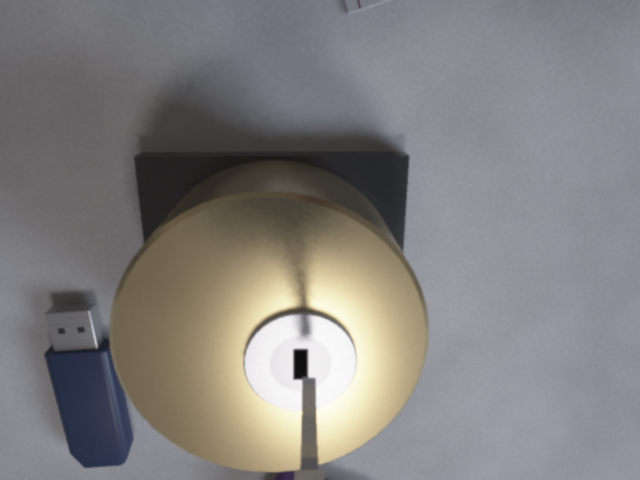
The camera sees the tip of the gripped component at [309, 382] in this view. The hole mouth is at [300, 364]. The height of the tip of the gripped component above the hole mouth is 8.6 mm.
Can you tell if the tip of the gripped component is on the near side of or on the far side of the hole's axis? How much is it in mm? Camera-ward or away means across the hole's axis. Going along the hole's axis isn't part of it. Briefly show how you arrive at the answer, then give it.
Tip at [309, 382], hole at [300, 364]
Gap along the axis ≈ 8.6 mm
Pushed straight in, it lands at [307, 357]
Its miss has a component of 6.6 px to the near side
Scale that way ≈ 4.23 px/mm
Offset = 6.6 / 4.23 = 1.6 mm
So: 1.6 mm to the near side
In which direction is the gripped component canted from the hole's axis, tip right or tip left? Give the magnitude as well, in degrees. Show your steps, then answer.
Tip at [309, 382]
20 mm back along its center line: [309, 454]
If it were straight, that would be at [313, 460]
The difference has a component of 3.8 px left
At about 6.66 px/mm, that's 3.8 / 6.66 = 0.6 mm
Its tail end leans asin(0.6 / 20) = 2° that way, so its tip points right
So: 2° right
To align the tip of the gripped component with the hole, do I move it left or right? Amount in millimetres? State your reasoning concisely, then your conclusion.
Tip at [309, 382], hole at [300, 364]
Gap along the axis ≈ 8.6 mm
Pushed straight in, it lands at [307, 357]
Its miss has a component of 7.2 px right
Scale that way ≈ 4.88 px/mm
Offset = 7.2 / 4.88 = 1.5 mm
So: 1.5 mm left
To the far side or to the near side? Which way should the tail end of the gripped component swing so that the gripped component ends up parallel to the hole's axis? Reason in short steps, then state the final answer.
Tip at [309, 382]
20 mm back along its center line: [309, 454]
If it were straight, that would be at [313, 460]
The difference has a component of 6.1 px to the near side
At about 5.34 px/mm, that's 6.1 / 5.34 = 1.1 mm
Its tail end leans asin(1.1 / 20) = 3° that way, so its tip points to the far side
So: Far side
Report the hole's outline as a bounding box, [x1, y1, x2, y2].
[292, 348, 308, 380]
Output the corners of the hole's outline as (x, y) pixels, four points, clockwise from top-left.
[292, 348], [308, 348], [308, 379], [293, 380]
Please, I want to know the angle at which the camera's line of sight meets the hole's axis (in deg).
33
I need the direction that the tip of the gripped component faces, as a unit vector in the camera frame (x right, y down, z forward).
[-0.02, -0.27, 0.96]
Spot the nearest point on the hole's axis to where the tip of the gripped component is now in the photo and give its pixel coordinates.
[301, 389]
